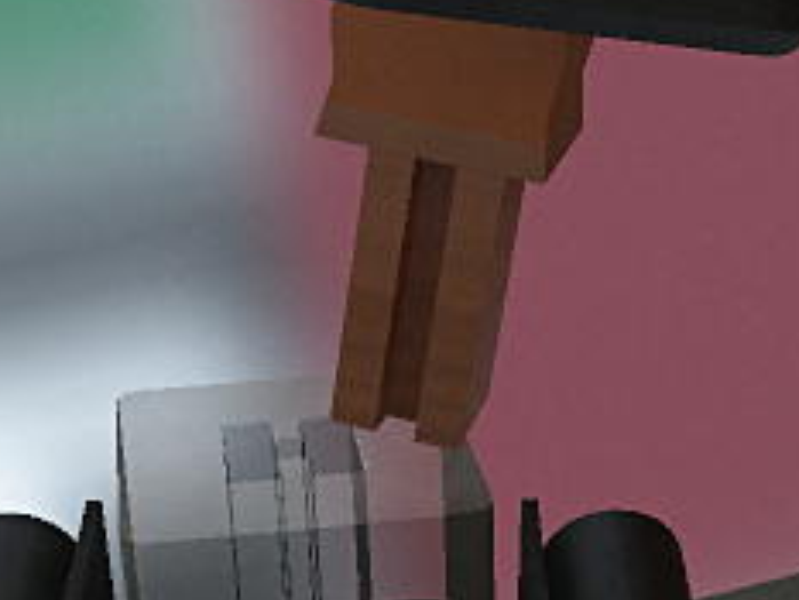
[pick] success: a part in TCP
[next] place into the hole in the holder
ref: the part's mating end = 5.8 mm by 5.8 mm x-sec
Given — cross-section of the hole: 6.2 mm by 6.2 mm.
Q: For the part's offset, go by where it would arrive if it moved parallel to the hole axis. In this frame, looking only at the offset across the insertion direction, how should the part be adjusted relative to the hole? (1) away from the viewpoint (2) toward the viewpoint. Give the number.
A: 1
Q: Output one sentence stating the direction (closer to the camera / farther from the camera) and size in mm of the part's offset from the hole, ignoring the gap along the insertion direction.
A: The part is 3.7 mm closer to the camera.
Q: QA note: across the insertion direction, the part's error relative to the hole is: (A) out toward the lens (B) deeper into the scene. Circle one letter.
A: A
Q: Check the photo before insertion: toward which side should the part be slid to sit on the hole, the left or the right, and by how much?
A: The left, 5.5 mm
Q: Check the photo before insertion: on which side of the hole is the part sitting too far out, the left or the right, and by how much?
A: The right, 5.5 mm
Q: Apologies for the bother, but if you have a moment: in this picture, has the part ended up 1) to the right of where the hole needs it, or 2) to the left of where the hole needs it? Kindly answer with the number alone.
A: 1
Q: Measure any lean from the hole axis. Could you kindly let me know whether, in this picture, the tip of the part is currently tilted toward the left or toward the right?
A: The tip is tilted toward the left.
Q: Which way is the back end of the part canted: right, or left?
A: It's canted right.
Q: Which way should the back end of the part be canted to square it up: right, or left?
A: It should be canted left.
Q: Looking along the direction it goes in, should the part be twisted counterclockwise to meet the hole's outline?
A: Yes.
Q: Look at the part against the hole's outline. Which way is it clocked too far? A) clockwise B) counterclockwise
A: A
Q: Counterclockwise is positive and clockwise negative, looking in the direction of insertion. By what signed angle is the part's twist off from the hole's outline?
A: -24°
